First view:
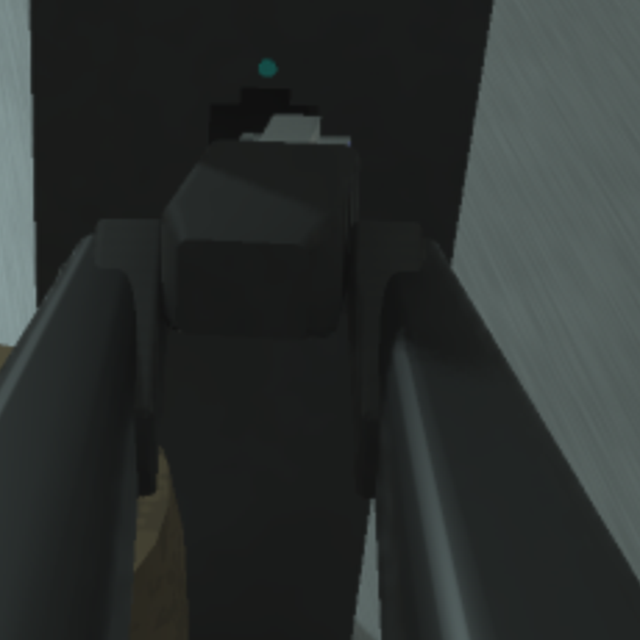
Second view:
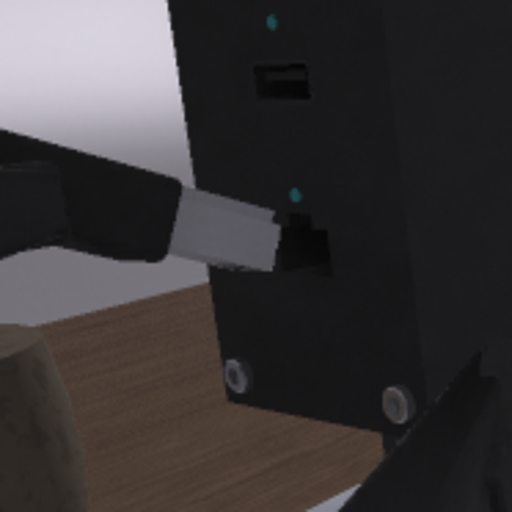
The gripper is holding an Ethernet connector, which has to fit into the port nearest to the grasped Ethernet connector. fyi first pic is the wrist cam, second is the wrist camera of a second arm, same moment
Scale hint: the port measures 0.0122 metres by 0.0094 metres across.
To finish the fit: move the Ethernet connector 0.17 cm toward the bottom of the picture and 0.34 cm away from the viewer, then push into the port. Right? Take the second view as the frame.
No. Swing the Ethernet connector's tail end 25° toward the bottom of the picture and 7° toward the viewer, pivoting on its tip. Roll it 3° clockwise, as seen from its tail end. Then make that move, and push it straight in.
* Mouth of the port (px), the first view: (262, 130)
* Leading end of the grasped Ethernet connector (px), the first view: (296, 164)
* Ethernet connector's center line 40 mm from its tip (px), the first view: (253, 262)
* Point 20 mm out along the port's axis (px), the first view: (272, 240)
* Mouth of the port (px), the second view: (304, 251)
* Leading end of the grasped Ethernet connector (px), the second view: (259, 248)
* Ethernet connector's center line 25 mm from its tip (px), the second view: (76, 202)
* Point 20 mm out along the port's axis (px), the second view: (183, 276)
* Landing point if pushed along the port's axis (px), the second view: (315, 237)
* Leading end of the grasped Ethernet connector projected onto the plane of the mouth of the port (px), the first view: (290, 114)
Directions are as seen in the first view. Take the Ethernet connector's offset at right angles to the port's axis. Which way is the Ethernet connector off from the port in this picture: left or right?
right
